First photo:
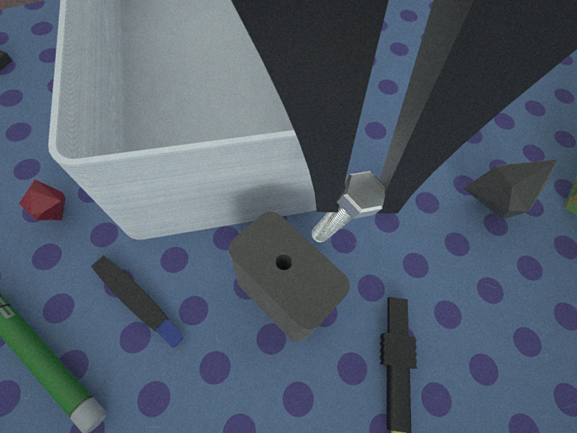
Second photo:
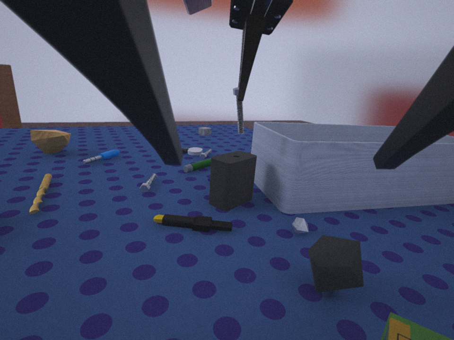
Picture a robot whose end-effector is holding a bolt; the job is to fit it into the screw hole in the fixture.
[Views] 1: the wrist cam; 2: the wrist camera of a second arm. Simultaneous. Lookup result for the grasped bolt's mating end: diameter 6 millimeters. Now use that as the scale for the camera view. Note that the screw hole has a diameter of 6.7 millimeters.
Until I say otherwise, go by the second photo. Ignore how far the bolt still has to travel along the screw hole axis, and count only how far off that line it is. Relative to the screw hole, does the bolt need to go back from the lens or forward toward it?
Back from the lens, 10.7 mm.
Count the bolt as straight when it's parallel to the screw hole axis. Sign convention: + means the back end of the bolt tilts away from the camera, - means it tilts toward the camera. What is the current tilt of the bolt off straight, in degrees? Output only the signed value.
-6.6
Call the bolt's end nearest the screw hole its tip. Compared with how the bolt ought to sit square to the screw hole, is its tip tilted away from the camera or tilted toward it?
Away from the camera
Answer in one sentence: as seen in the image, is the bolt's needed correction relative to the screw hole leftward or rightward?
Its needed correction is leftward.
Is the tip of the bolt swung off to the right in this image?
Yes.
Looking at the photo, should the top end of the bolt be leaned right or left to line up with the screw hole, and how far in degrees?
Right, 7.8°
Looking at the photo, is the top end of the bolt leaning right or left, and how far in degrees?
Left, 7.8°
